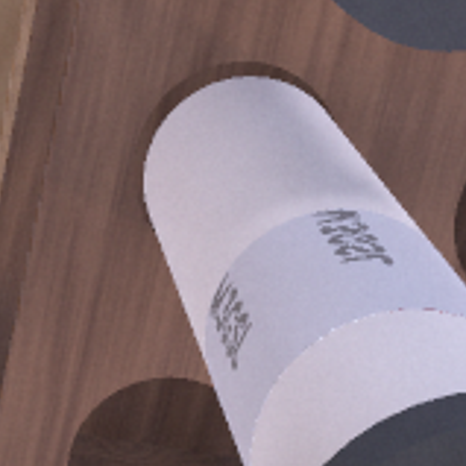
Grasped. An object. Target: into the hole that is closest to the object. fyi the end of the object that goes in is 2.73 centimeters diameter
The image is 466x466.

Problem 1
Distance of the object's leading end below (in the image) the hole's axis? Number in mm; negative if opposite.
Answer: 0

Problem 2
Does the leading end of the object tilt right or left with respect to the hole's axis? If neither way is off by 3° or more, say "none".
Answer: none

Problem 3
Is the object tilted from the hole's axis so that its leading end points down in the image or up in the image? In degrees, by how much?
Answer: Up, 1°

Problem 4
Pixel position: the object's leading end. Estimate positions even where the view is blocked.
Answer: [242, 174]

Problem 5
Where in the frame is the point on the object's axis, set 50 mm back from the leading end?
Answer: [308, 291]

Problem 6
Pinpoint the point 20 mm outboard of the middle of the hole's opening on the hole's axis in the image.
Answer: [261, 203]

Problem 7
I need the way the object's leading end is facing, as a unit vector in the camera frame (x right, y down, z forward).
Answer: [0.00, -0.43, 0.90]

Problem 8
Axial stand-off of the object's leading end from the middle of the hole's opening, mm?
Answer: 6 mm

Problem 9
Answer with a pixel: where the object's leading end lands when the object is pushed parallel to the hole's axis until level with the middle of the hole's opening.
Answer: [236, 164]
